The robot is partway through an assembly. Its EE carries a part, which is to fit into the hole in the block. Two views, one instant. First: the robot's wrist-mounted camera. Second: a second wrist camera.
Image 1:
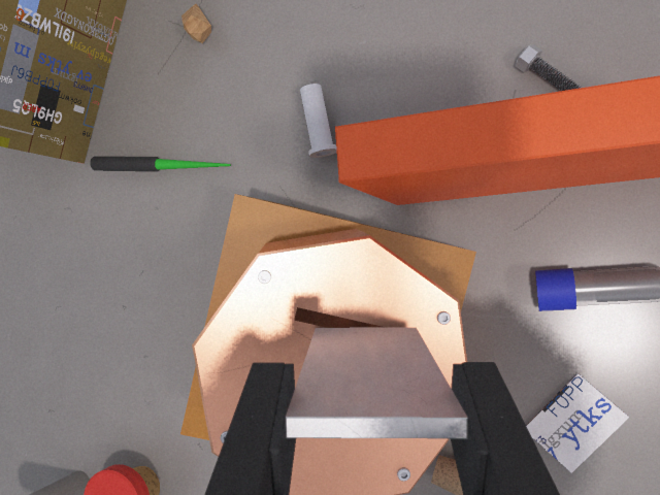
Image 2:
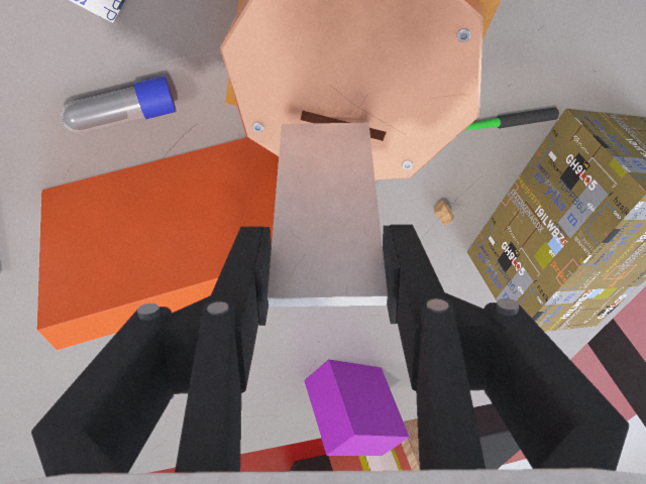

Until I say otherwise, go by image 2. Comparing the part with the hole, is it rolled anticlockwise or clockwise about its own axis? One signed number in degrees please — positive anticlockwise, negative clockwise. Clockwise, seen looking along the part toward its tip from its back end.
14

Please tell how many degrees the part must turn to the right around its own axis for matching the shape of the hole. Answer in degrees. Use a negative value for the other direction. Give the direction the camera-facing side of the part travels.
14

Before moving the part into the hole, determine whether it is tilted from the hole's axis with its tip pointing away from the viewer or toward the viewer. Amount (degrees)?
Toward, 1°

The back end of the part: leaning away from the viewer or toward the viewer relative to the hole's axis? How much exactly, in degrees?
Away, 1°

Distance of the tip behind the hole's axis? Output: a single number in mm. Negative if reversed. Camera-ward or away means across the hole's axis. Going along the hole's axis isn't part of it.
-1.2

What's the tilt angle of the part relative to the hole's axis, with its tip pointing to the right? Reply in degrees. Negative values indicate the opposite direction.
-6

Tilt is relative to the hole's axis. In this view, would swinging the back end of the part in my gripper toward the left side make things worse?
No

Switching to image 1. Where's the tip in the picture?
[365, 333]

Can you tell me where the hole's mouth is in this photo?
[344, 324]

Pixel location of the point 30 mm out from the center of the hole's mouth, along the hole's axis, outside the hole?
[352, 347]

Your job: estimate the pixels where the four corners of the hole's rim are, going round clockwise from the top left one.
[297, 307], [394, 329], [391, 342], [294, 320]

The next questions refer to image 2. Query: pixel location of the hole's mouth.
[343, 125]

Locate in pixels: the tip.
[325, 127]

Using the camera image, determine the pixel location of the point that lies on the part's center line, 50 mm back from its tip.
[326, 216]

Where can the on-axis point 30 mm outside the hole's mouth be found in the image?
[337, 172]

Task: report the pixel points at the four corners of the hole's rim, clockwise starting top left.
[302, 110], [386, 131], [383, 141], [300, 120]

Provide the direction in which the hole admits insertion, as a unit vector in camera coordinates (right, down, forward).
[0.09, -0.70, 0.71]

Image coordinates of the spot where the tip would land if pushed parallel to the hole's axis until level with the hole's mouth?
[326, 120]

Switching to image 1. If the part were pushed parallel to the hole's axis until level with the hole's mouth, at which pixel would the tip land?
[364, 330]
